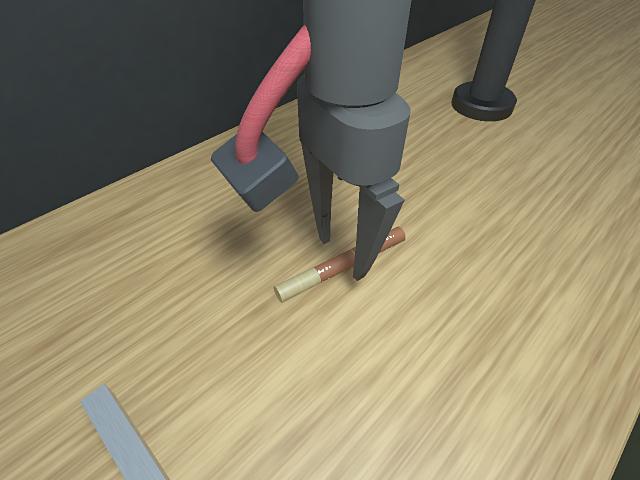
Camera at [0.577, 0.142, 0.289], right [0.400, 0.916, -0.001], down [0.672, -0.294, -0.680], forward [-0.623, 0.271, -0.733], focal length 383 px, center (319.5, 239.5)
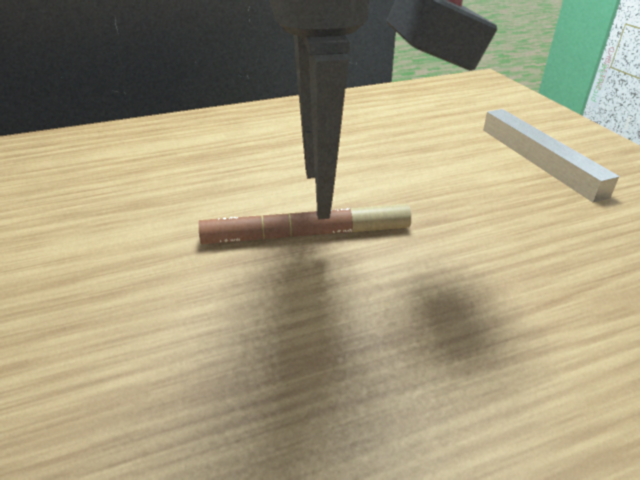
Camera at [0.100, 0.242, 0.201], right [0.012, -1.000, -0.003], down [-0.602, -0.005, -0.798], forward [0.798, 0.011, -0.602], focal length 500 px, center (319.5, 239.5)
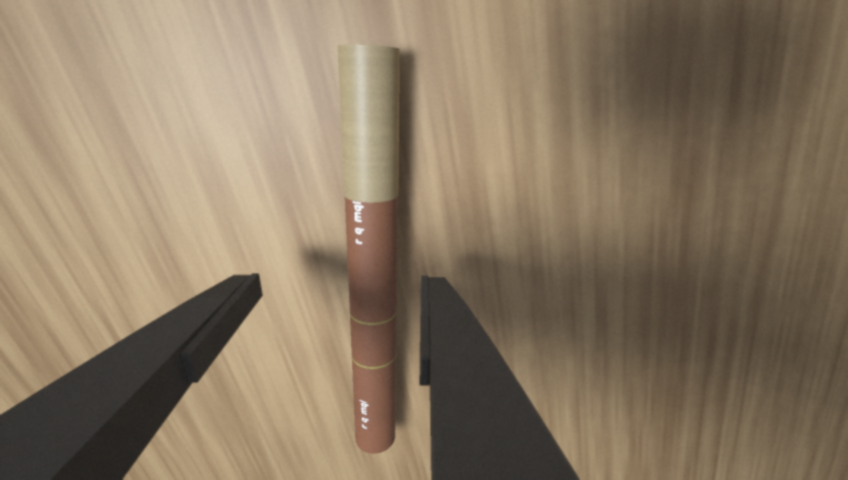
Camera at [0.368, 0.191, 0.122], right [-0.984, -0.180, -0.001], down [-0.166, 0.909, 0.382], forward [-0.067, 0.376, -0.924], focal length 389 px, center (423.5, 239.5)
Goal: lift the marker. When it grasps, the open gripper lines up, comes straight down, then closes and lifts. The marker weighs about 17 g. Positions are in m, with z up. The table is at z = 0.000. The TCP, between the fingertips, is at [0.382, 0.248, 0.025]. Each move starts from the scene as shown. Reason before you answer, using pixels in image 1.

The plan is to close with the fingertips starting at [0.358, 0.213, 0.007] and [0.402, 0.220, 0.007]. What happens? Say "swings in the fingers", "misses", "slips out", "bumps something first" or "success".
Open fingertips: [295, 264] and [321, 297]
Their height above the table: 0.007 m
Way in: clear.
The fingers overlap it by 0.009 m from their tips.
Width at the pads: 0.015 m
Once gripped, the pads press on it head-on.
Weight: about 17 g
Center of mass: [342, 262], 0.039 m horizontally from the middle of where it's gripped
The pads can hold that.
Answer: success

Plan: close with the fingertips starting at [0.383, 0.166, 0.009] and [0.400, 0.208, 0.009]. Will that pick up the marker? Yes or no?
Open fingertips: [255, 300] and [307, 299]
Their height above the table: 0.009 m
Way in: clear.
The fingers overlap it by 0.006 m from their tips.
They meet a corner or a slope.
That's too steep for friction to hold.
Answer: No

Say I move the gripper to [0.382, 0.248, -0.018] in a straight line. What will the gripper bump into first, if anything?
Path of the gripper's tip: [340, 258] to [339, 287]
Height above the table: 0.025 m to -0.018 m
After 0.025 m, a finger hits the table at [358, 291].
Answer: The table

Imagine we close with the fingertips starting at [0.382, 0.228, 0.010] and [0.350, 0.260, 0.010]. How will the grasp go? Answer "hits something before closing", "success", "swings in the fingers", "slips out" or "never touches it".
Open fingertips: [320, 276] and [337, 242]
Their height above the table: 0.010 m
Way in: a finger hits the marker at [317, 272].
Answer: hits something before closing

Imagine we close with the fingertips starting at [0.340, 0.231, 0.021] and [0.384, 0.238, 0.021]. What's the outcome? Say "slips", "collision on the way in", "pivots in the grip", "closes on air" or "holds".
Open fingertips: [305, 236] and [331, 267]
Their height above the table: 0.021 m
Way in: clear.
Between the pads: nothing. They close 0.005 m short of it.
Answer: closes on air

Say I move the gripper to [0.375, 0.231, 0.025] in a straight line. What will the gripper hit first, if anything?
Path of the gripper's tip: [340, 258] to [320, 258]
Height above the table: 0.025 m to 0.025 m
Nothing is in the way.
Answer: Nothing

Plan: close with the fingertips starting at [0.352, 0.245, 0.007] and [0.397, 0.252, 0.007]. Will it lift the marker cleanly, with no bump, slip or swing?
Open fingertips: [324, 250] and [351, 281]
Their height above the table: 0.007 m
Way in: clear.
The fingers overlap it by 0.009 m from their tips.
Width at the pads: 0.015 m
Once gripped, the pads press on it head-on.
Weight: about 17 g
Center of mass: [342, 262], 0.007 m horizontally from the middle of where it's gripped
The pads can hold that.
Answer: Yes.

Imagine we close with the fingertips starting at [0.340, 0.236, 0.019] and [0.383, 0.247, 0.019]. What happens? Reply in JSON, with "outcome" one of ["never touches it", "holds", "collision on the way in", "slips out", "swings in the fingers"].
Open fingertips: [310, 235] and [340, 264]
Their height above the table: 0.019 m
Way in: clear.
Between the pads: nothing. They close 0.003 m short of it.
Answer: {"outcome": "never touches it"}
